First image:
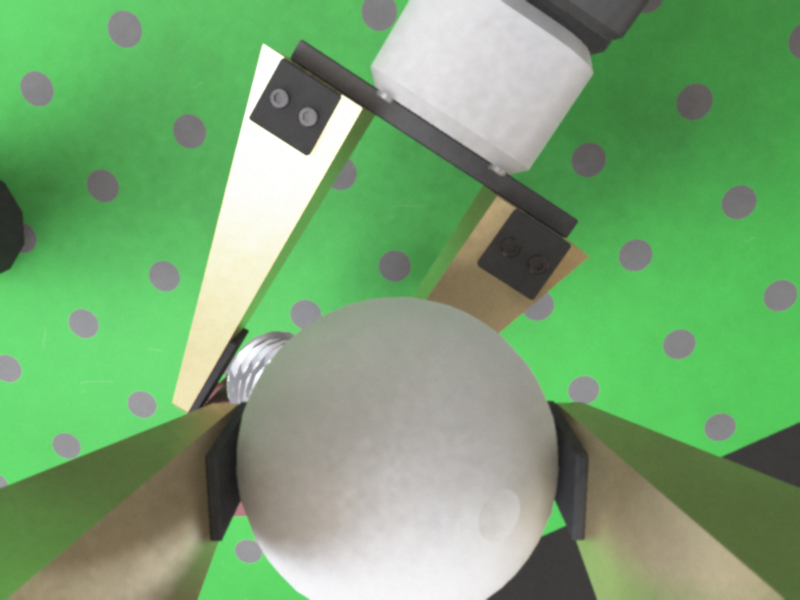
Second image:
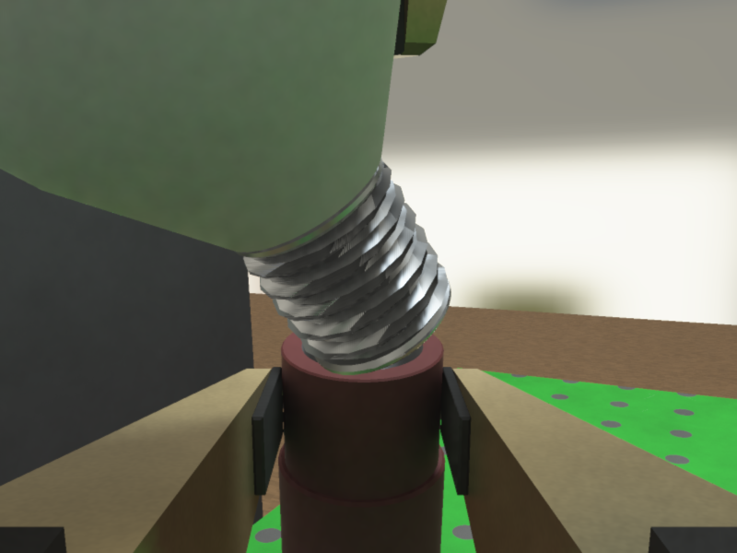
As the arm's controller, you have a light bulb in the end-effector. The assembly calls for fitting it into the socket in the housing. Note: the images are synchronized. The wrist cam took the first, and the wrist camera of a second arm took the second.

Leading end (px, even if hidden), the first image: (272, 378)
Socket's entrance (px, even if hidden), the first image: (236, 459)
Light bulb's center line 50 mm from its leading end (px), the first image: (370, 437)
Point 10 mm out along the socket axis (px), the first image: (228, 473)
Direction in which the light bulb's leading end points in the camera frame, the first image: [-0.53, -0.15, 0.83]
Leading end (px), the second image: (381, 318)
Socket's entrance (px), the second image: (362, 344)
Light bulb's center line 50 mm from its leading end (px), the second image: (200, 36)
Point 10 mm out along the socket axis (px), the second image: (362, 301)
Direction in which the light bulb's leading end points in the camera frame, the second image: [0.46, 0.72, 0.51]
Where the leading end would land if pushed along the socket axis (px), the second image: (380, 418)
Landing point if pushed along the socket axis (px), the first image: (284, 362)
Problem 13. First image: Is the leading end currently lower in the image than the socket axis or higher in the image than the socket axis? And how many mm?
Higher, 29.0 mm
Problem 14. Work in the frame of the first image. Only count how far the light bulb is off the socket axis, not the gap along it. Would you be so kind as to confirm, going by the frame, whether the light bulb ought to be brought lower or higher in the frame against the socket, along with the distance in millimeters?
Lower, 29.0 mm
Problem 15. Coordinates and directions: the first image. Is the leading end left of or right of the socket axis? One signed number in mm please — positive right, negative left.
14.6
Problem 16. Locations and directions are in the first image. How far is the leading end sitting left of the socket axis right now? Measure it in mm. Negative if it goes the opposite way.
-14.6
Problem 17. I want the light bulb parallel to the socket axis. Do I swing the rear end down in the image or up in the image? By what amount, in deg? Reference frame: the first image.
Up, 1°
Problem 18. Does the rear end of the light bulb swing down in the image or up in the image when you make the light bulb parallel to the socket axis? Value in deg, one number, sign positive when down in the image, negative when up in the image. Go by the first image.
-1
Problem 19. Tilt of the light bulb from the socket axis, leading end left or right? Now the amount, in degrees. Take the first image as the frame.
Left, 33°
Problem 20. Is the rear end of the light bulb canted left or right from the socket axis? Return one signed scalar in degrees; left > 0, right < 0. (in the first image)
-33
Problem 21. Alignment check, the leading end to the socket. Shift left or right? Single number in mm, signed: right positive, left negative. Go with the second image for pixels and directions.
-3.6
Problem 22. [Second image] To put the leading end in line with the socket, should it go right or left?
Left
